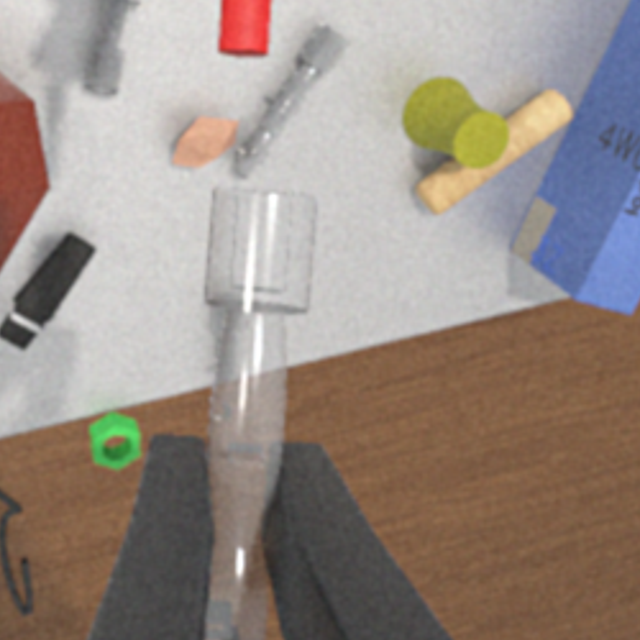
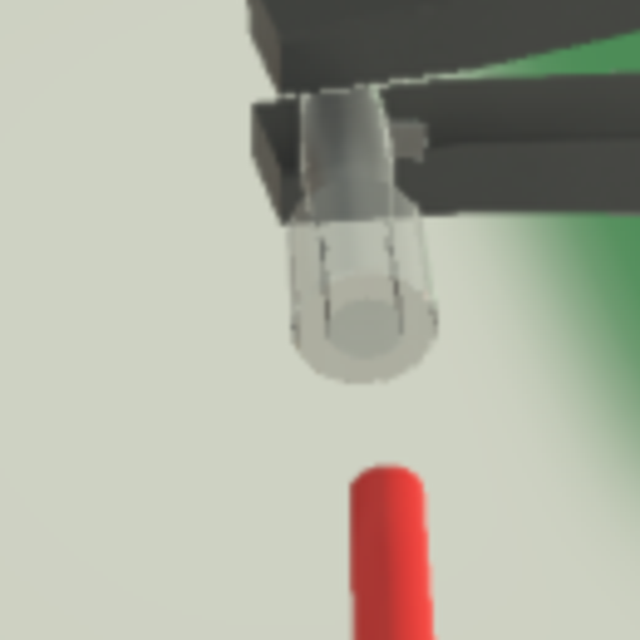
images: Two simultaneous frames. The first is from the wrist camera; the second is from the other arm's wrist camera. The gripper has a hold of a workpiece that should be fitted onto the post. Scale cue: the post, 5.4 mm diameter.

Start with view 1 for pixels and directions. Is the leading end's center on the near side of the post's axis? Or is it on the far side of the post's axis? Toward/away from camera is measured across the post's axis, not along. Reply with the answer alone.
far side
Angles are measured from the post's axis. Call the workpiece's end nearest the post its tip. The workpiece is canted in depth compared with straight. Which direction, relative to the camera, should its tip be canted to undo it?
Away from the camera
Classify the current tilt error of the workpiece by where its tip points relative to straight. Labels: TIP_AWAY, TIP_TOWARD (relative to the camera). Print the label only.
TIP_TOWARD
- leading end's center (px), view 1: (265, 191)
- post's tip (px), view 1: (242, 53)
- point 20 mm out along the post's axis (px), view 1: (230, 245)
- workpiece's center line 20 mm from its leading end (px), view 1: (250, 380)
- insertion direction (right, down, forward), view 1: [0.07, -1.00, 0.02]
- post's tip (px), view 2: (386, 492)
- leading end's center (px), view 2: (365, 329)
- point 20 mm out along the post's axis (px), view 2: (378, 317)
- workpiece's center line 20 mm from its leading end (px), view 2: (349, 183)
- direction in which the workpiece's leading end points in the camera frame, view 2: [0.03, 0.60, -0.80]
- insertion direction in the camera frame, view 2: [-0.01, 0.61, -0.79]
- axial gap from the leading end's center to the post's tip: 14.1 mm
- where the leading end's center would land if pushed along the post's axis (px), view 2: (370, 456)
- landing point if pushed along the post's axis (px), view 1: (273, 57)
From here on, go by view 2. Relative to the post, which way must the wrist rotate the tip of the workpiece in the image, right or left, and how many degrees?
Left, 3 degrees
